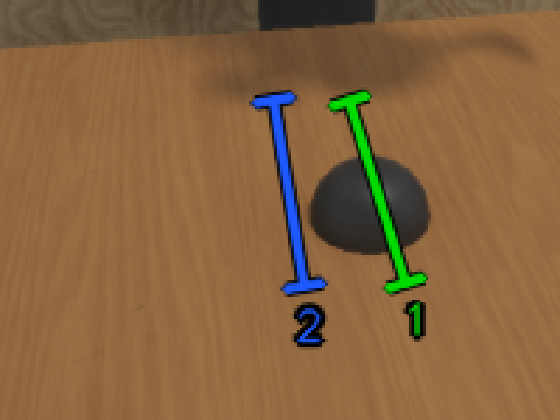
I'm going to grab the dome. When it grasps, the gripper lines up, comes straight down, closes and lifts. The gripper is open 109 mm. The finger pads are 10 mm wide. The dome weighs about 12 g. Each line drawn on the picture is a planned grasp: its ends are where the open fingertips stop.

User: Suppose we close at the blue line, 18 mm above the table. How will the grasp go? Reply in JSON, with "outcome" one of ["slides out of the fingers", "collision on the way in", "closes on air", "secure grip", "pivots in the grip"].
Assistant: {"outcome": "closes on air"}
